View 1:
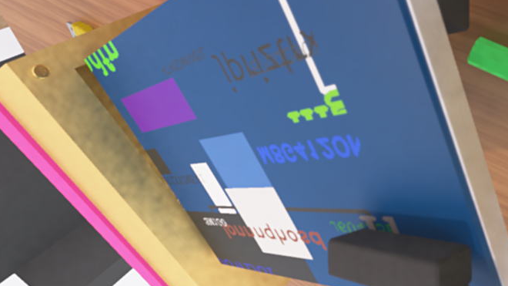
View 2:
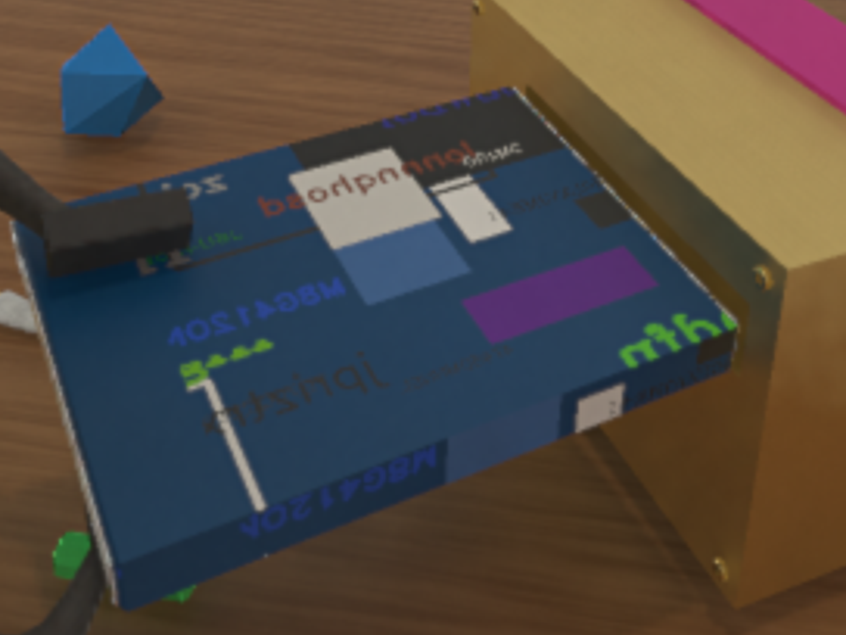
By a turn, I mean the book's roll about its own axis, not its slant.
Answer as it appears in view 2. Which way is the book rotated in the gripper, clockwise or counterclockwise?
counterclockwise
